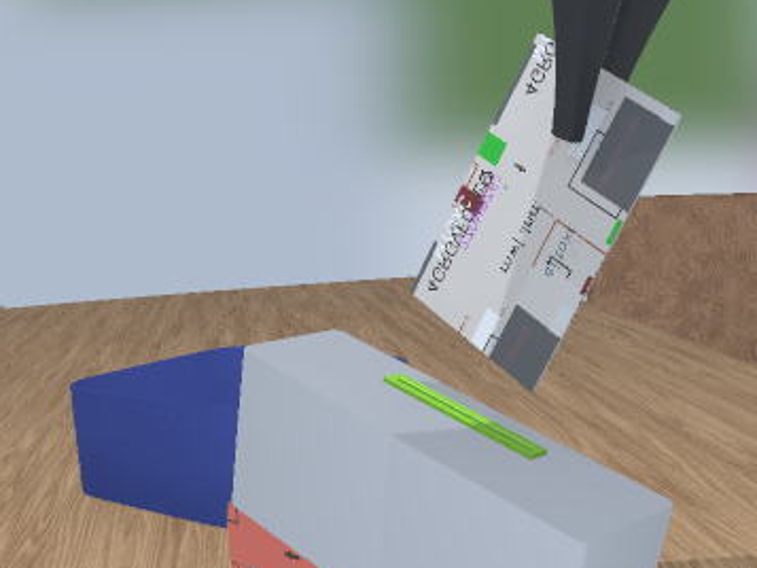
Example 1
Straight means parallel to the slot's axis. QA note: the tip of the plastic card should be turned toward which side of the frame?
Right
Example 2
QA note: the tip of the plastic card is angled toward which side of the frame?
Left
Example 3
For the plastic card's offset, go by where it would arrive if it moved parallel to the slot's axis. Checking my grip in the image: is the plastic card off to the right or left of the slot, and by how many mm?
Left, 2 mm
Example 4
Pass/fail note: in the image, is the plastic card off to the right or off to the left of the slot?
Off to the left
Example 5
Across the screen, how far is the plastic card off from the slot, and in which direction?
2 mm to the left
